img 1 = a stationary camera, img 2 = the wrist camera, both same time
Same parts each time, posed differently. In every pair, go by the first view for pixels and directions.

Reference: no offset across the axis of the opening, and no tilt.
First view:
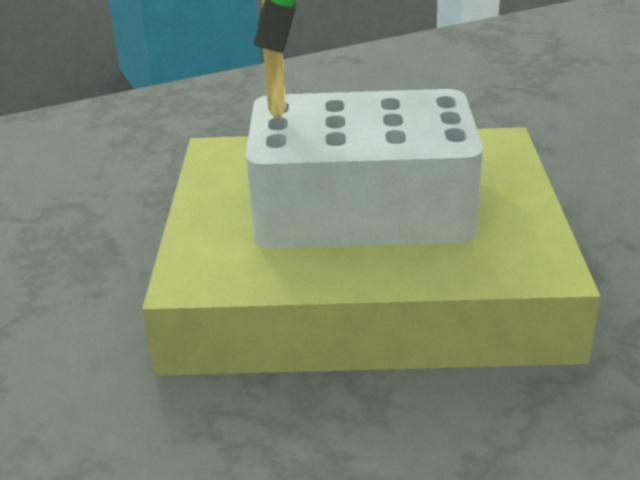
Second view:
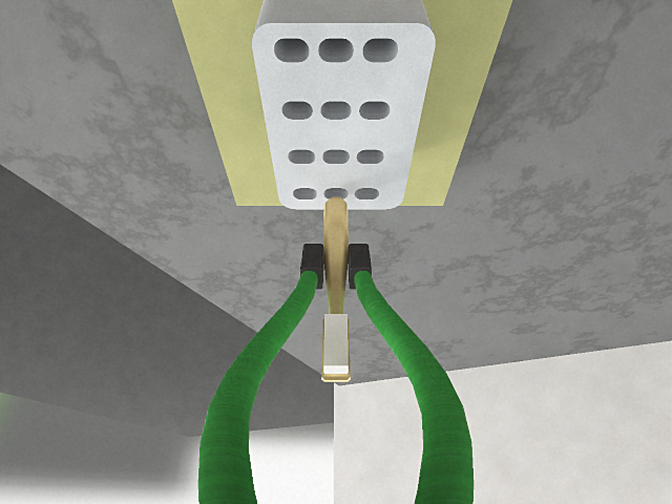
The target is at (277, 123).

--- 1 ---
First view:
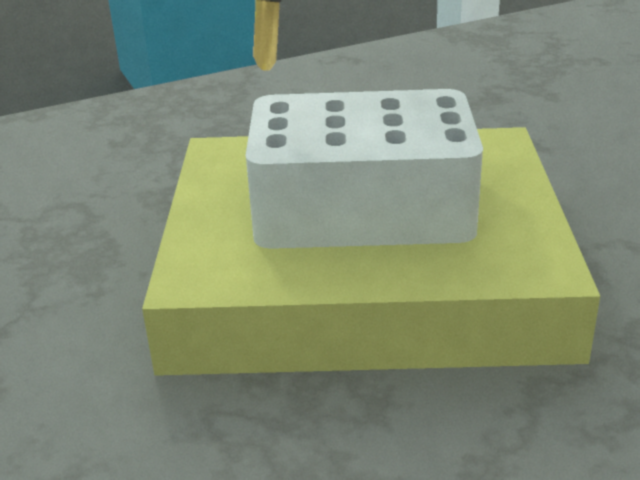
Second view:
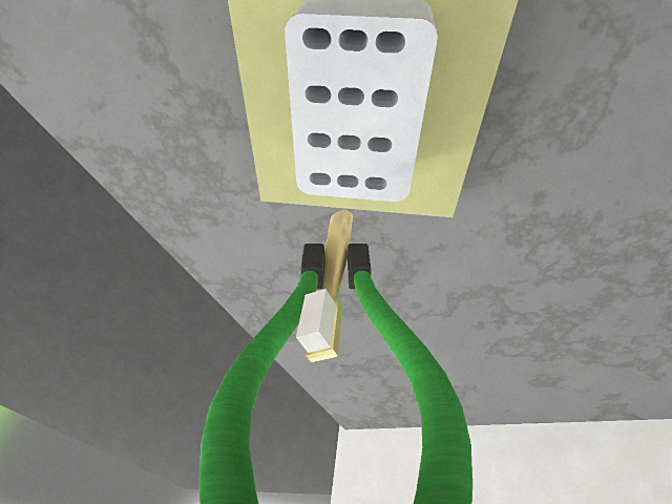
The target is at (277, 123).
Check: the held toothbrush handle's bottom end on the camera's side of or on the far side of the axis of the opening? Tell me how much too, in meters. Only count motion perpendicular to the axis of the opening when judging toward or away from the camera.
Far side, 0.001 m

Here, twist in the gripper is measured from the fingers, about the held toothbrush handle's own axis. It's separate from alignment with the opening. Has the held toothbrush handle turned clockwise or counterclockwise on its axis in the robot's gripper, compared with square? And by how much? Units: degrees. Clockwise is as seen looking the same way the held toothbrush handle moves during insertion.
Counterclockwise, 26 degrees

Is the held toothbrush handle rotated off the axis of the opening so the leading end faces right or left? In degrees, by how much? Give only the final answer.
Left, 7 degrees
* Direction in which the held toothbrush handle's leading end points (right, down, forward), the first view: [-0.08, 0.82, 0.57]

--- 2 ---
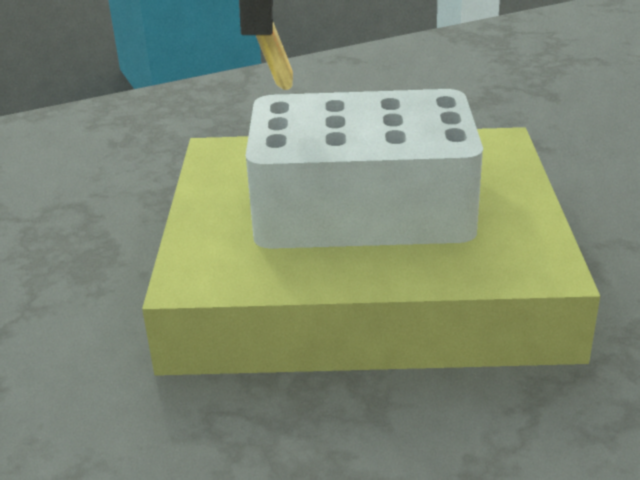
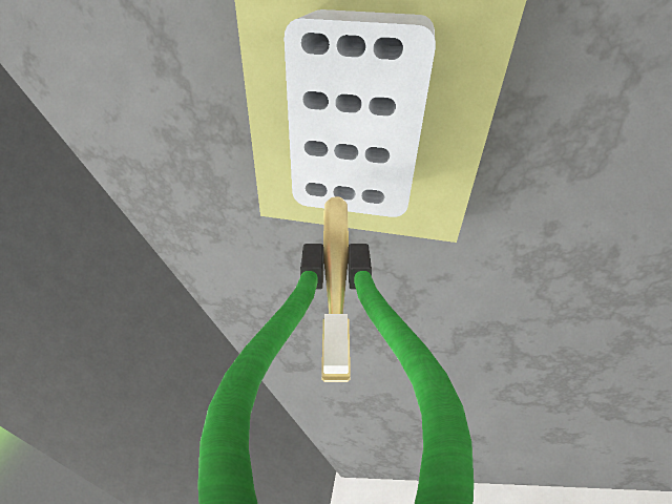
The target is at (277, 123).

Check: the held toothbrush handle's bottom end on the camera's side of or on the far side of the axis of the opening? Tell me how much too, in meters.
Far side, 0.001 m

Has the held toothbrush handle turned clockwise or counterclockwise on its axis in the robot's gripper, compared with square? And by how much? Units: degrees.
0 degrees

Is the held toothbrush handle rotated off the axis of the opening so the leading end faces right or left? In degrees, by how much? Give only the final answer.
Right, 16 degrees
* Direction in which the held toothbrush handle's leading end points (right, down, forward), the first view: [0.30, 0.68, 0.67]

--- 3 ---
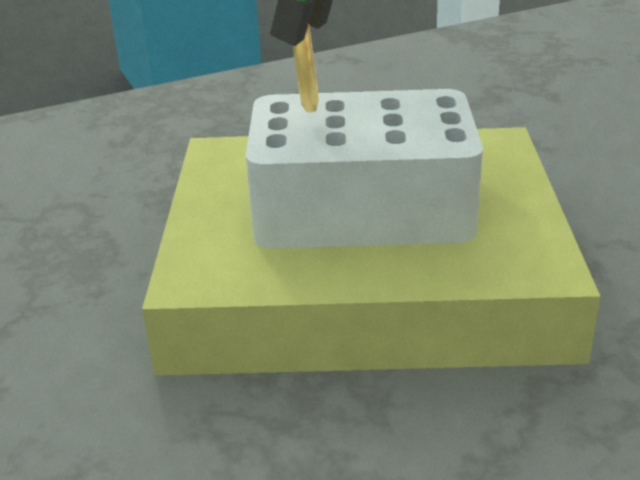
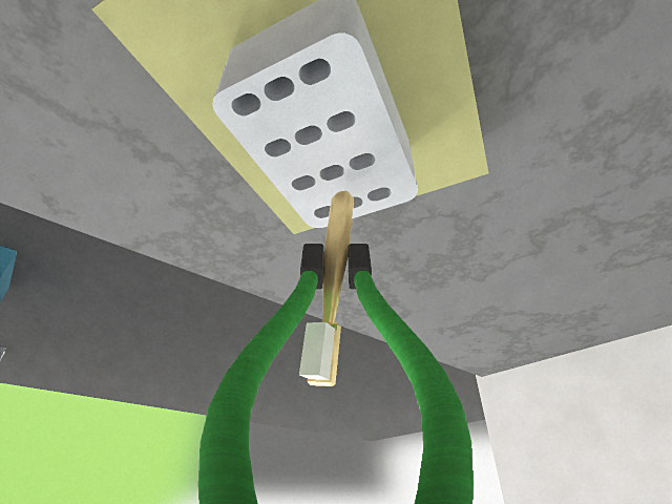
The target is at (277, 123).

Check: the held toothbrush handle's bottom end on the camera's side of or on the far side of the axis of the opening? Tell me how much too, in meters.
Camera's side, 0.002 m

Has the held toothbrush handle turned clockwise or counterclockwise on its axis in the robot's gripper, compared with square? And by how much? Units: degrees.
Counterclockwise, 24 degrees

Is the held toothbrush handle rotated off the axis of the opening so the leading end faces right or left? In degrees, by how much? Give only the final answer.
Right, 5 degrees
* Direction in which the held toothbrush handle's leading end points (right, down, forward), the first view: [0.13, 0.91, 0.40]
